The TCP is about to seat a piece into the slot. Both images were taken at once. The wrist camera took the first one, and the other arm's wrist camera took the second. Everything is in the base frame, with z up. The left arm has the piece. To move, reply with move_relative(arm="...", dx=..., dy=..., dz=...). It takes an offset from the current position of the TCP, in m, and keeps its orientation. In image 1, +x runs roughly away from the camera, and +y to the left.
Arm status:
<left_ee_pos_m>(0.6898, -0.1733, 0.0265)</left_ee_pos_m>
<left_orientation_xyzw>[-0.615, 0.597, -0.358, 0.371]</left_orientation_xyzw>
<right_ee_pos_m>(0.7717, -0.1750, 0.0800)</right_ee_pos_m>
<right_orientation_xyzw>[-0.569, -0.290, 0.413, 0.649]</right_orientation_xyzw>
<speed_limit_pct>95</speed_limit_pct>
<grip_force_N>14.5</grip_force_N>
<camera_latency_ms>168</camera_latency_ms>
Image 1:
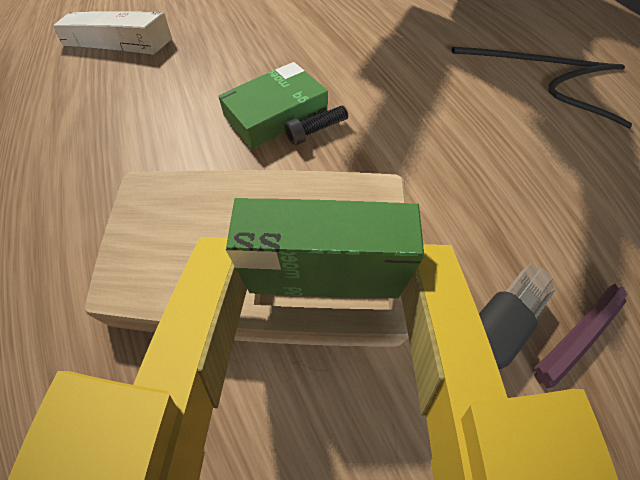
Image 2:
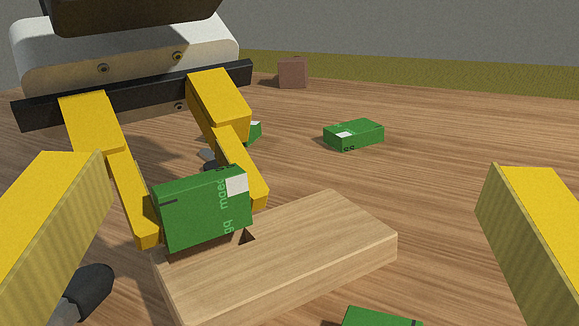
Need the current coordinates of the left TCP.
(0.6898, -0.1733, 0.0265)

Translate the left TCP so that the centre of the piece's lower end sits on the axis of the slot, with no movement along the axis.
move_relative(arm="left", dx=-0.0001, dy=-0.0001, dz=0.0000)

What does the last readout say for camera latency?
168 ms
